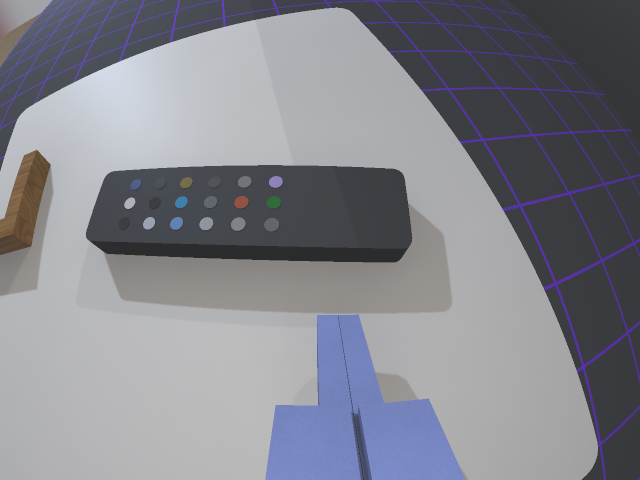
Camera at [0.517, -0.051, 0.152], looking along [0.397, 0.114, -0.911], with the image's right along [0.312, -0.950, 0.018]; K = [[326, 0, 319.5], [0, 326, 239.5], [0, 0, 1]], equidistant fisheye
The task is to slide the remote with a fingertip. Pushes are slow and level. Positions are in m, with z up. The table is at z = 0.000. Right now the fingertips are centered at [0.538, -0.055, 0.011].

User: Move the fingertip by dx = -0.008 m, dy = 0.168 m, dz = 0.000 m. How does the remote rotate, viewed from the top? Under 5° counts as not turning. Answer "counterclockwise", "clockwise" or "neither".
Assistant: neither

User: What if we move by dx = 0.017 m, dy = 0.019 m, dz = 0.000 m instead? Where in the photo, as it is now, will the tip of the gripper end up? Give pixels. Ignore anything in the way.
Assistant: [308, 286]

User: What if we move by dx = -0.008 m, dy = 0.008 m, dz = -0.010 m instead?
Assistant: [313, 349]

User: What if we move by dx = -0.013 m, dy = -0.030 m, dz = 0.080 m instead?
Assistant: [488, 381]
